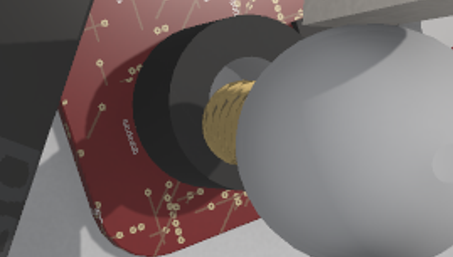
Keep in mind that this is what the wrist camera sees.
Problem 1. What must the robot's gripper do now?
Tilt the held light bulb's back end 6.8 degrees up in the image, pivoting on its leading end. Move the held light bulb 2.6 mm up in the image and 5.9 mm away from the camera. Then push it straight in.

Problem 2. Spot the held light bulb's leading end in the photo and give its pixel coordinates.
(240, 122)

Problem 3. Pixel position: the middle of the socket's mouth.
(251, 102)

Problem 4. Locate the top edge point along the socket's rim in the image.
(248, 56)

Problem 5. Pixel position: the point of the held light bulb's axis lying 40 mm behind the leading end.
(442, 161)

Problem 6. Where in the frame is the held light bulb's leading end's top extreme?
(239, 80)

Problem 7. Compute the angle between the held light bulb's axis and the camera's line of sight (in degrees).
28.7 degrees

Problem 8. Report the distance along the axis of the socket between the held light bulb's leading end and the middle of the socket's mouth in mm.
6.8 mm

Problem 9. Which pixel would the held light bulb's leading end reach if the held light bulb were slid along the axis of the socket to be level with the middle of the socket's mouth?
(215, 123)
